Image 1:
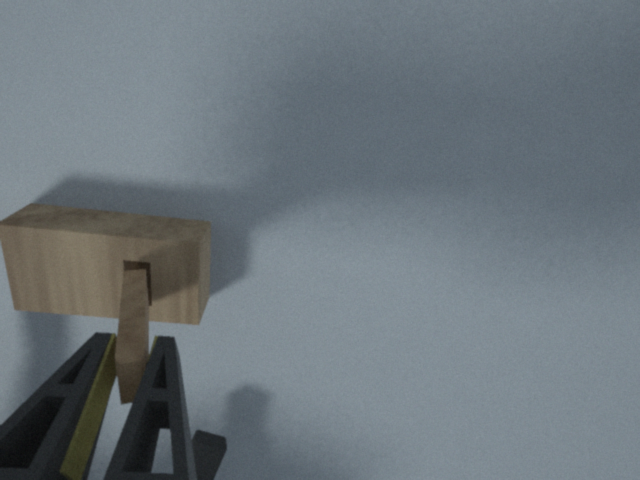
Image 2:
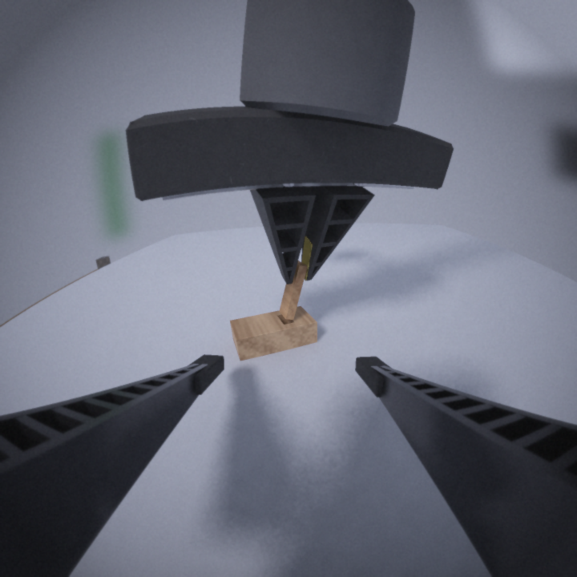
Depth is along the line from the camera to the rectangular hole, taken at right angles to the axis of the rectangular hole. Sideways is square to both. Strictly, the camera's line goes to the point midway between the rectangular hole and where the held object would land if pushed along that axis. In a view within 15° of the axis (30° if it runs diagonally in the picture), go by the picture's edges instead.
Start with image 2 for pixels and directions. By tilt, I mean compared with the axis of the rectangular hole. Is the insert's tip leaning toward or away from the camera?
It's leaning toward the camera.
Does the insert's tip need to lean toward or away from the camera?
It needs to lean away from the camera.
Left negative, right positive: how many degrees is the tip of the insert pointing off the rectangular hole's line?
-17°
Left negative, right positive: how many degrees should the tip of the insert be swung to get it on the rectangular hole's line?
17°
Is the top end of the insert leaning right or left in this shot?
Right.
